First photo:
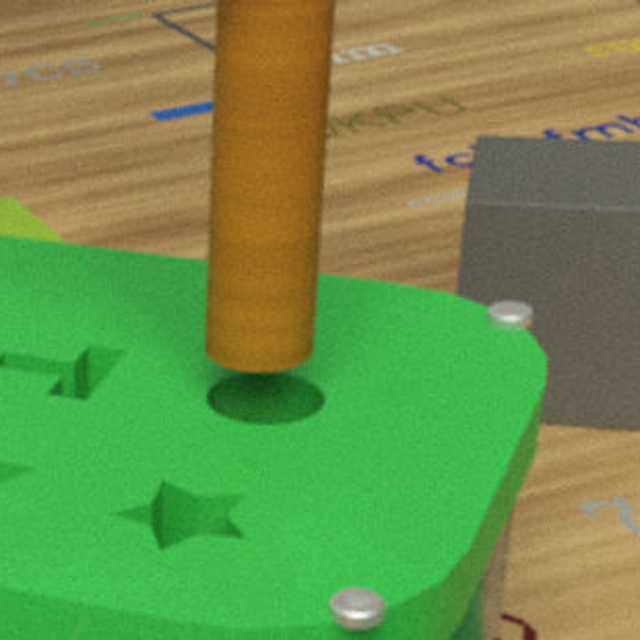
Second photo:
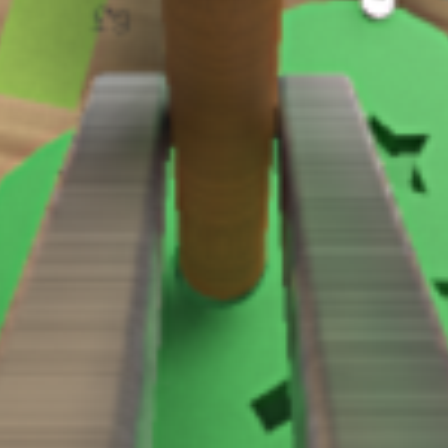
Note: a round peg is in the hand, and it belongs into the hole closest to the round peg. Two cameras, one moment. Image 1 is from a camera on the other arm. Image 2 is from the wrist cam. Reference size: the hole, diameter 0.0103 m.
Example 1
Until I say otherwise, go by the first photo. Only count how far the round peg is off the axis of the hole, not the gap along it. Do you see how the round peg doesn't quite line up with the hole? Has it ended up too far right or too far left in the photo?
It's ended up too far left.
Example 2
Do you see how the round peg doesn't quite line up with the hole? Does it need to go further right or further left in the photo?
It needs to go further right.
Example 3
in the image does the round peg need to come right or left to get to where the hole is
right
